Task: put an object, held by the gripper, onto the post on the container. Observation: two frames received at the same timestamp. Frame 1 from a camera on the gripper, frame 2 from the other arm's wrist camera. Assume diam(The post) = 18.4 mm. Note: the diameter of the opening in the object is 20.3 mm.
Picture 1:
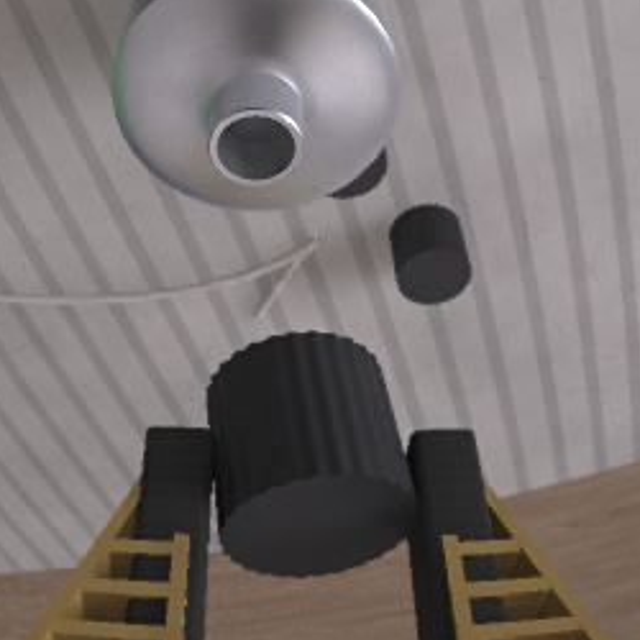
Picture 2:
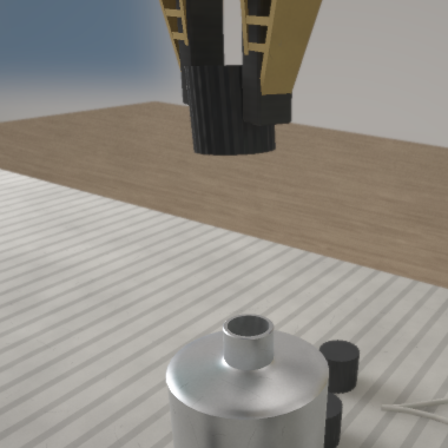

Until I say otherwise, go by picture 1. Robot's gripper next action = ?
Swing the object's back end 7° to the left, pivoting on its leading end. Shift the object 5.9 mm to the left. Then guide it straight on.
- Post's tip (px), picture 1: (256, 148)
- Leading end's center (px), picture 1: (294, 391)
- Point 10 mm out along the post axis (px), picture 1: (255, 180)
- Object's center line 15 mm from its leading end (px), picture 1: (310, 475)
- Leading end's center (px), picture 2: (235, 150)
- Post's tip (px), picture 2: (248, 325)
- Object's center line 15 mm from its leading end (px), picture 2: (231, 97)
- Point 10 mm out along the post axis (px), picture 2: (248, 300)
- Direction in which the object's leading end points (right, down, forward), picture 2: [0.02, 0.91, 0.42]
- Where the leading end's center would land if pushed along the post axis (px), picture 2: (239, 319)
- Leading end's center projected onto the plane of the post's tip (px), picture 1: (287, 149)
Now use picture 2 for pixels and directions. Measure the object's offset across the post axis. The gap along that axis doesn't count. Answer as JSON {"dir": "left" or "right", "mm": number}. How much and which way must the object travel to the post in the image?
{"dir": "right", "mm": 3.3}
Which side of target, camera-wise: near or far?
Far.
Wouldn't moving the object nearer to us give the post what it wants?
Yes
